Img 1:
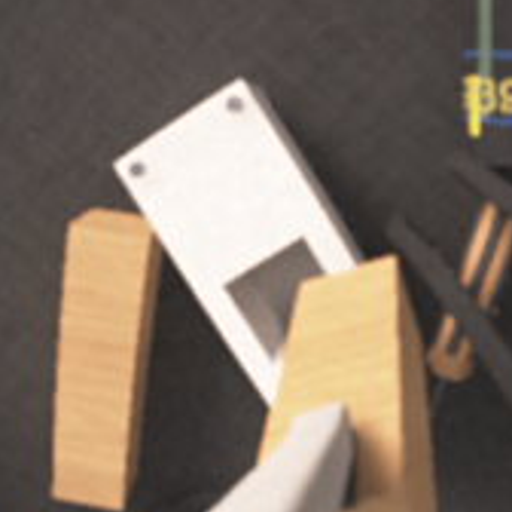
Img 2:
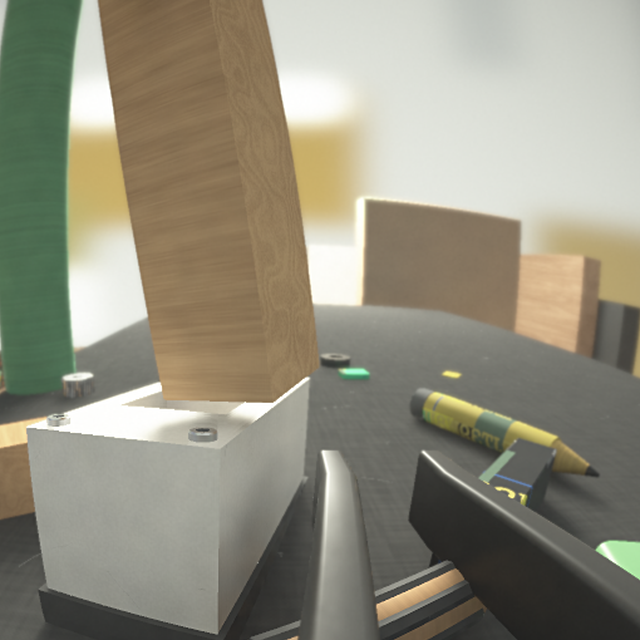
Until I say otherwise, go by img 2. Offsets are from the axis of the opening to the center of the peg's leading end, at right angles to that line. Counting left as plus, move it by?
13.7 mm

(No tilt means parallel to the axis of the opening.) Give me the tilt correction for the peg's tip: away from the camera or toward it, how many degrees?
Toward the camera, 6°

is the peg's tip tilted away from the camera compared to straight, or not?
yes

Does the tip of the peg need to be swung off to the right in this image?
No.

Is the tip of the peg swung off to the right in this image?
Yes.

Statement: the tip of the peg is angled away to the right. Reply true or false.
true

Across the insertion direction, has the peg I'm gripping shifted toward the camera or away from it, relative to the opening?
It has shifted toward the camera.

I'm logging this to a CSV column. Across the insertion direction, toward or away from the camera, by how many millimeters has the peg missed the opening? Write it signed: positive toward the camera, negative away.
18.9

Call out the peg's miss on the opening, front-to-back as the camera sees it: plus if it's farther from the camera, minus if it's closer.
-18.9 mm
